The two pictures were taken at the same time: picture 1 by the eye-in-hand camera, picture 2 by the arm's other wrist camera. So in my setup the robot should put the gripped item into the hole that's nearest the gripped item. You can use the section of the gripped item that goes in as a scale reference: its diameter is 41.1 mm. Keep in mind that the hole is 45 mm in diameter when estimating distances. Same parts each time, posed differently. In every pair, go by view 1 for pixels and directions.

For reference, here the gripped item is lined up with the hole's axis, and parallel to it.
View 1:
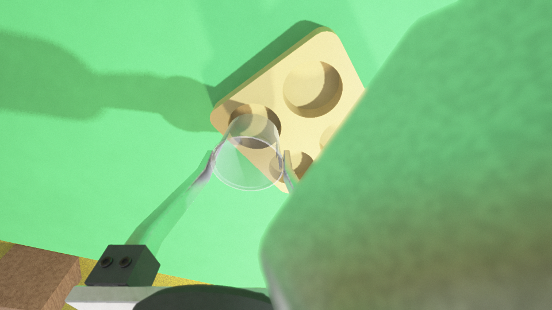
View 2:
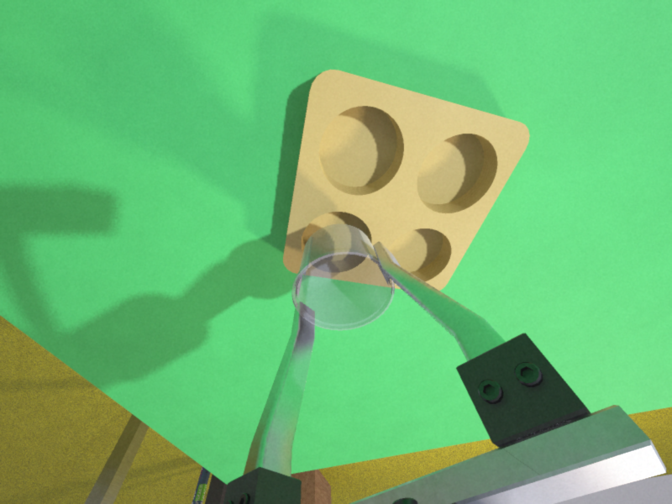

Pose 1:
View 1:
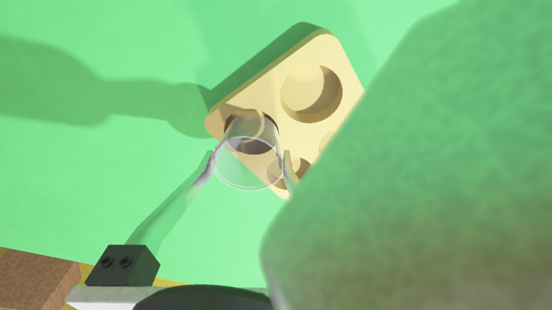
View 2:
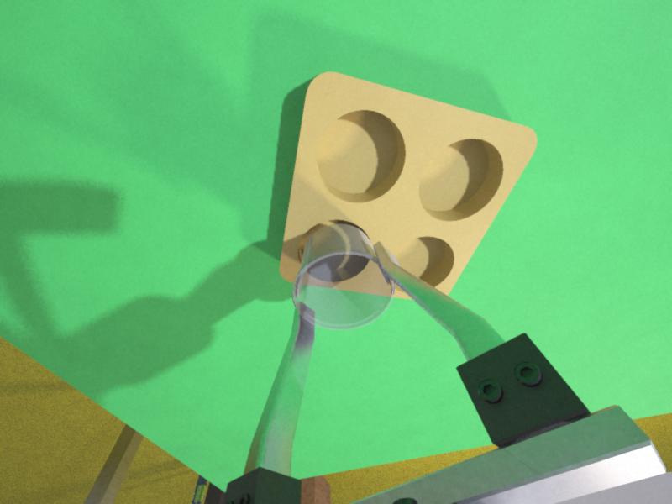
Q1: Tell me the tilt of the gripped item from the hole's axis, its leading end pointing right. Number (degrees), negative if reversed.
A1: 0
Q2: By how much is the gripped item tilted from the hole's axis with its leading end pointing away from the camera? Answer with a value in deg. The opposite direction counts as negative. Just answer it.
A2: 0
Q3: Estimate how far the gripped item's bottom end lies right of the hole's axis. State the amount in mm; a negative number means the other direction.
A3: 1.8
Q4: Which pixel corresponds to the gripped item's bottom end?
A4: (253, 136)
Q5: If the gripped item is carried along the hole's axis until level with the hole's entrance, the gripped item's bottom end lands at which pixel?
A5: (253, 133)
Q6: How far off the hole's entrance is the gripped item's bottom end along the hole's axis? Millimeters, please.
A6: 3.3 mm

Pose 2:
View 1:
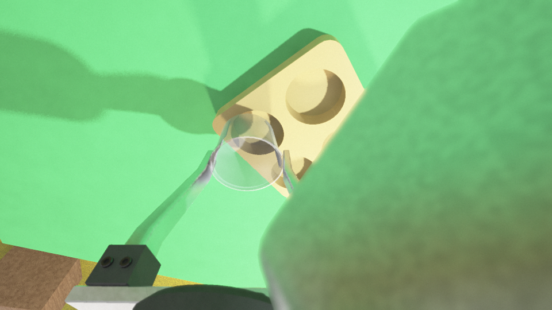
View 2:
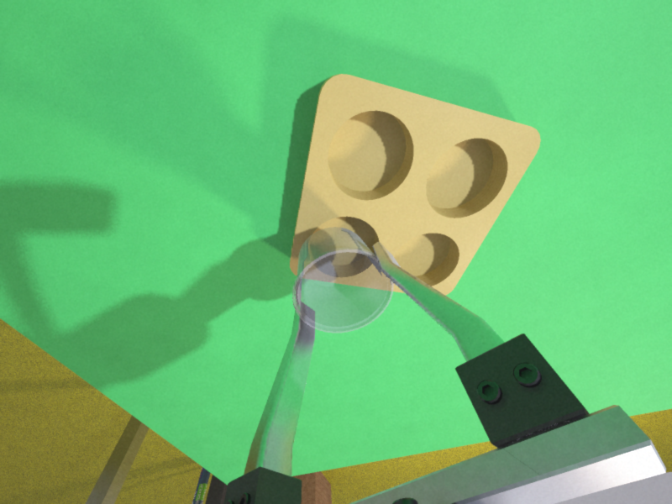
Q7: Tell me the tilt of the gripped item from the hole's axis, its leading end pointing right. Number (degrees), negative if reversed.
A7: -7
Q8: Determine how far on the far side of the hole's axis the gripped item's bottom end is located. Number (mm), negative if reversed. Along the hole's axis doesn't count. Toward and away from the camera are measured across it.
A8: -2.8
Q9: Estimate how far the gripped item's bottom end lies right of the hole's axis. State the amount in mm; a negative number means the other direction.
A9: -7.1
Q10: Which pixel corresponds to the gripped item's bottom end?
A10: (248, 136)
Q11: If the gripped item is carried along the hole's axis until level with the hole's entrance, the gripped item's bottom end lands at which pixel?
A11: (249, 129)
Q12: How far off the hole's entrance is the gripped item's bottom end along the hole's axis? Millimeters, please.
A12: 9.1 mm
